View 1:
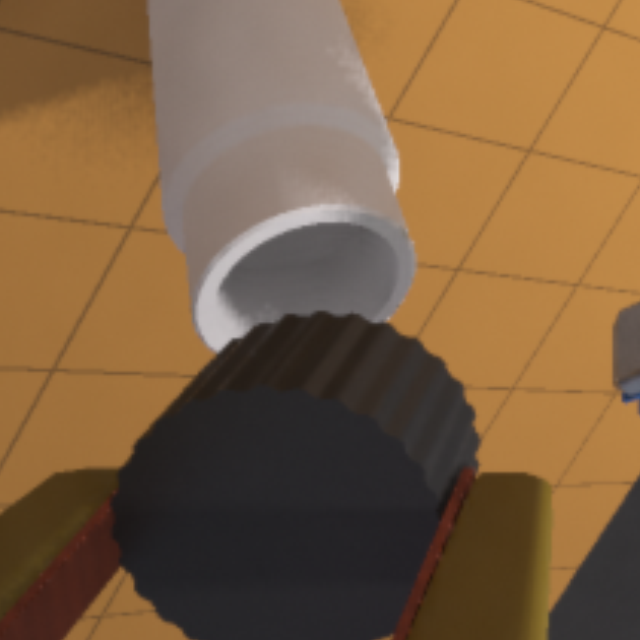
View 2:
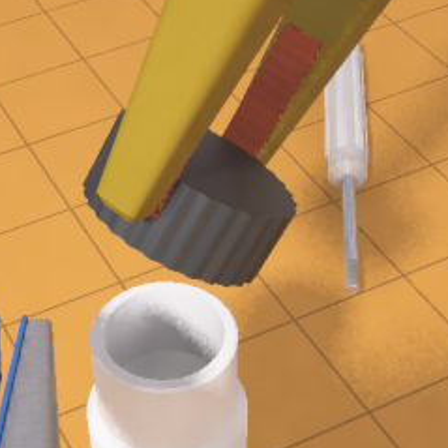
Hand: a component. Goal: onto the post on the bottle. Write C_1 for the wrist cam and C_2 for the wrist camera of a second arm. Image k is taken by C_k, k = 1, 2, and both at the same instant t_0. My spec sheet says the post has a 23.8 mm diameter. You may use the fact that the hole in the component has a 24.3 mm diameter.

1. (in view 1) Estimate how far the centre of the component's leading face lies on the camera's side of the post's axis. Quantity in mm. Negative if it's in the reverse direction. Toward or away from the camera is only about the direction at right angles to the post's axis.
2

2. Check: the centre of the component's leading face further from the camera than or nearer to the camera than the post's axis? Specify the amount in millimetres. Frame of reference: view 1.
2 mm nearer

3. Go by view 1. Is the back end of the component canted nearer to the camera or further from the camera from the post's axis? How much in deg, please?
19 deg nearer

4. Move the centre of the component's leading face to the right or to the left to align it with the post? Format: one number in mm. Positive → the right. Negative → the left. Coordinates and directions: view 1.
1

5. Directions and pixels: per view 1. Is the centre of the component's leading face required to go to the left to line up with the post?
no

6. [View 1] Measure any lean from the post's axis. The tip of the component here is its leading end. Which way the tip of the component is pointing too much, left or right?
It points too much to the right.

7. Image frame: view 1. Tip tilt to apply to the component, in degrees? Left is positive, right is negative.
+29°
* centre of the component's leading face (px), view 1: (334, 441)
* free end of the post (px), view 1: (310, 290)
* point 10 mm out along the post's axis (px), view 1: (324, 352)
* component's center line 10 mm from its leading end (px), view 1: (286, 518)
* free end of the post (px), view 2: (163, 332)
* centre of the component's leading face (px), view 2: (171, 227)
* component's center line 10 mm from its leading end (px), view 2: (204, 169)
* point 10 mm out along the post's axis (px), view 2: (161, 289)
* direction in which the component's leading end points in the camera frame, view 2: [-0.45, 0.78, 0.43]
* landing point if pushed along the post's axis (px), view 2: (174, 332)
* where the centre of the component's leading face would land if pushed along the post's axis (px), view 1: (300, 283)
